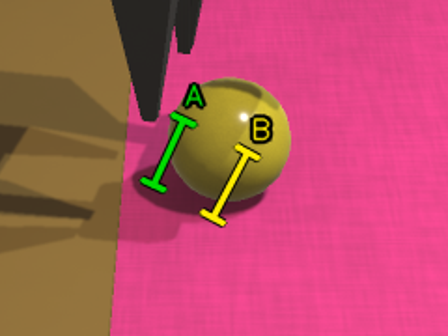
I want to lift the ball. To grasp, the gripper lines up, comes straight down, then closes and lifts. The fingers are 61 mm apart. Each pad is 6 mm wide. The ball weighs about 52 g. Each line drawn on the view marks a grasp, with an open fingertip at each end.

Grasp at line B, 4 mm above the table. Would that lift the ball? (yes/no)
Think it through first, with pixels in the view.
Open fingertips: [213, 217] and [247, 152]
Way in: clear.
The fingers overlap it by 51 mm from their tips.
Width at the pads: 54 mm
Once gripped, the pads press on it head-on.
Weight: about 52 g
Center of mass: [229, 139], 1 mm horizontally from the middle of where it's gripped
The pads can hold that.
Answer: yes
